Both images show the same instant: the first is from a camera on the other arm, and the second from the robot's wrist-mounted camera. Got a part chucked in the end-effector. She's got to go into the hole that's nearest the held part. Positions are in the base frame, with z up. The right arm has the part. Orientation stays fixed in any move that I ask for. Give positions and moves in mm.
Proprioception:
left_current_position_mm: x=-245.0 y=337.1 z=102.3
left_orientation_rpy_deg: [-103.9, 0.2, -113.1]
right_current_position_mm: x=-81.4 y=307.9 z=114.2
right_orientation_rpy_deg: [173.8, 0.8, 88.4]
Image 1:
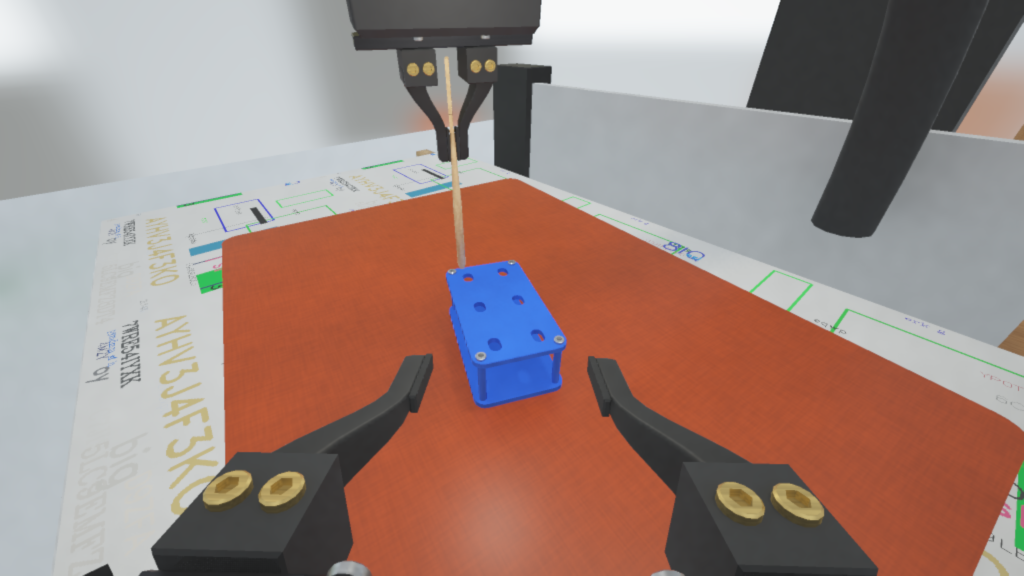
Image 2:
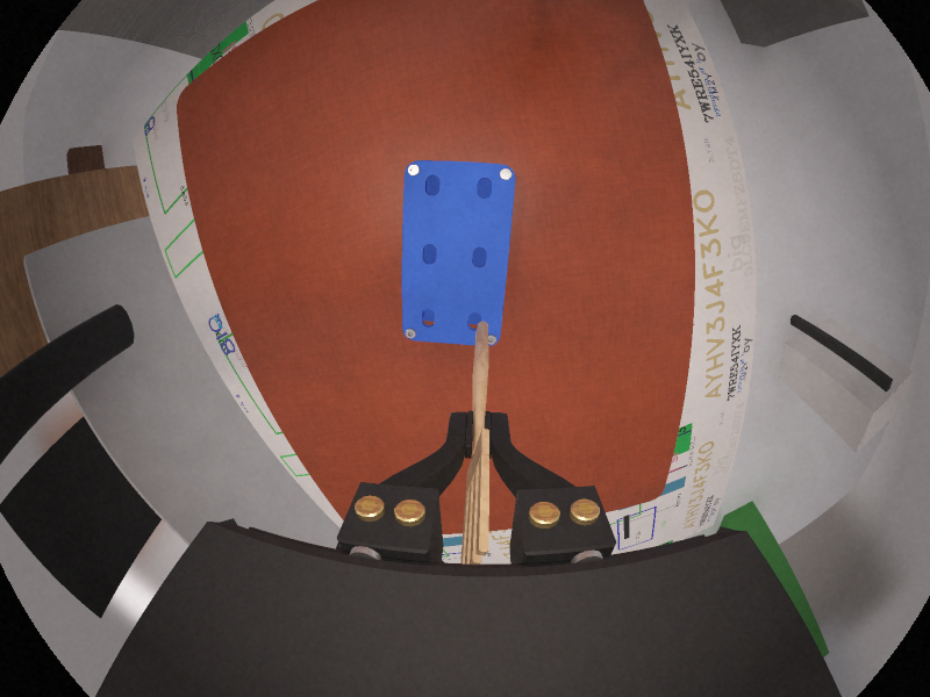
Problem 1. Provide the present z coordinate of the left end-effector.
102.3

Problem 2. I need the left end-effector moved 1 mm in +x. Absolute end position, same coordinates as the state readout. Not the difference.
x=-244.0 y=337.1 z=102.3
